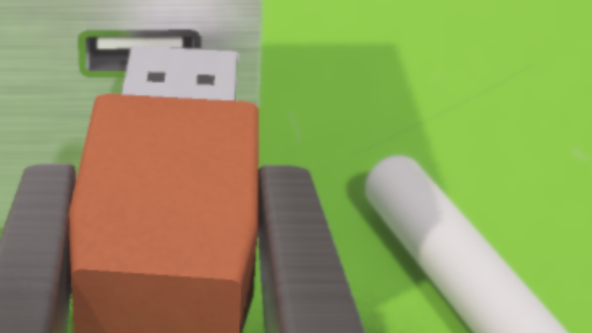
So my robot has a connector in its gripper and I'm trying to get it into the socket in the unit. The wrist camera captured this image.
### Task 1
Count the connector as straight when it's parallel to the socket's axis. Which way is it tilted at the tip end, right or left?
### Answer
right
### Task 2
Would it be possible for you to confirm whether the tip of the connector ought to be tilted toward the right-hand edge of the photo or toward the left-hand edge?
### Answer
It ought to be tilted toward the left-hand edge.
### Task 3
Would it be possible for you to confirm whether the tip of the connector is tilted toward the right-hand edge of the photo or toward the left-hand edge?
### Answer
It is tilted toward the right-hand edge.
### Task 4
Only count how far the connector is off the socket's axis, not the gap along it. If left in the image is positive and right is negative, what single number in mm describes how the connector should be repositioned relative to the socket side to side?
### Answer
+5.0 mm
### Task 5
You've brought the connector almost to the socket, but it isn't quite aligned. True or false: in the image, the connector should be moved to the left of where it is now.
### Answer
True
